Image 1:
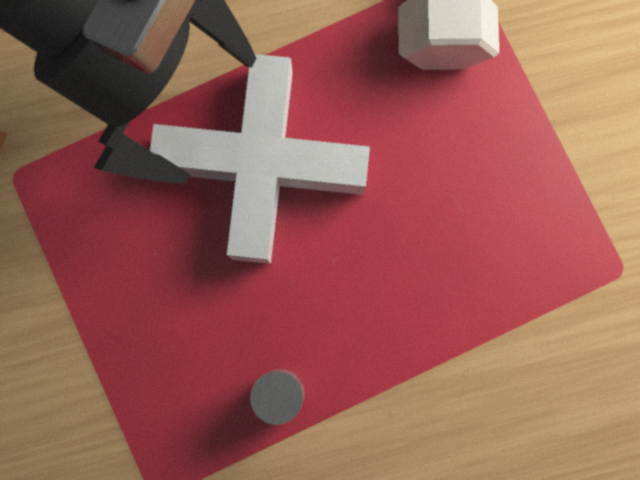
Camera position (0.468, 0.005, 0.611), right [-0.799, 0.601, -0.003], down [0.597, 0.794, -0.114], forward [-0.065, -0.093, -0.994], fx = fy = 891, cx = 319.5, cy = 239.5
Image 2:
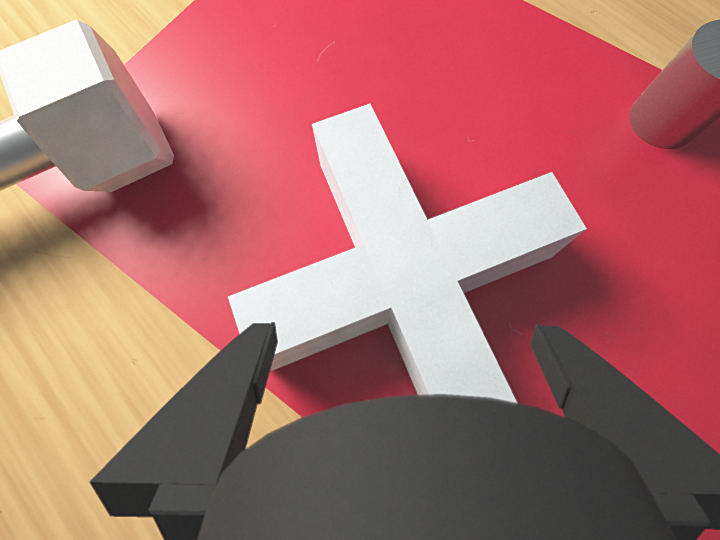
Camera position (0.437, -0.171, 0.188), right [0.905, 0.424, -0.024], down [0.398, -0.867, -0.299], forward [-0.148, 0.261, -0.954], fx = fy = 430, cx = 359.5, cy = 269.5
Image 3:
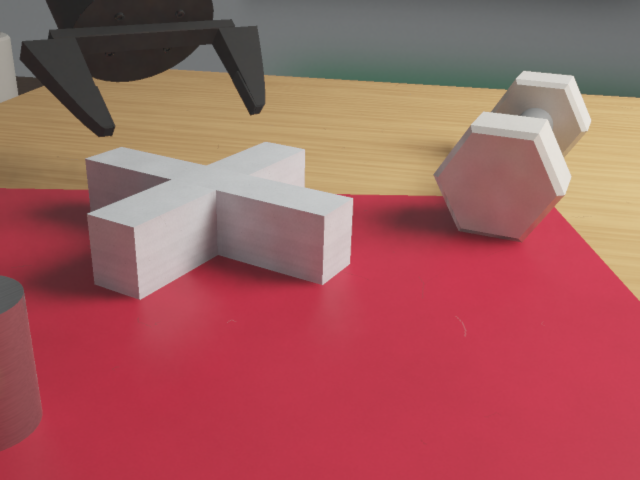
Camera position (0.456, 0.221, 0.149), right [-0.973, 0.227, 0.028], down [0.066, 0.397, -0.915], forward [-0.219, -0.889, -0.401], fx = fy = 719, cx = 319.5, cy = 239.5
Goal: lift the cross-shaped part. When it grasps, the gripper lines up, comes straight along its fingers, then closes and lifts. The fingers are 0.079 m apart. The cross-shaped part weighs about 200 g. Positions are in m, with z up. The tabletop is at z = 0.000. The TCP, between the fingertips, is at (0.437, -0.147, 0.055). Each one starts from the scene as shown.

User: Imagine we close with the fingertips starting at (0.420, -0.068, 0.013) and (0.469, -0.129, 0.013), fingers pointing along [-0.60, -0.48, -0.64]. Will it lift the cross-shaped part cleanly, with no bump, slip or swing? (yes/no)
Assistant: yes

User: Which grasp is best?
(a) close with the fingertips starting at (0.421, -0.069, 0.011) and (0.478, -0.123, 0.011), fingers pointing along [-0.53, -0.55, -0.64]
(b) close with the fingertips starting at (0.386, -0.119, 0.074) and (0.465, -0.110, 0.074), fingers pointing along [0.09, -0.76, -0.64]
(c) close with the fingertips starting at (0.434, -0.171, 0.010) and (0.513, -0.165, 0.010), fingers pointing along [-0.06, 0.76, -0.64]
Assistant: (a)

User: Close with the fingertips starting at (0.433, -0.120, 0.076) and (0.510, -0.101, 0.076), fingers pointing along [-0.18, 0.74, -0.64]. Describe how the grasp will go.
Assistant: The fingers miss it, and close on air.
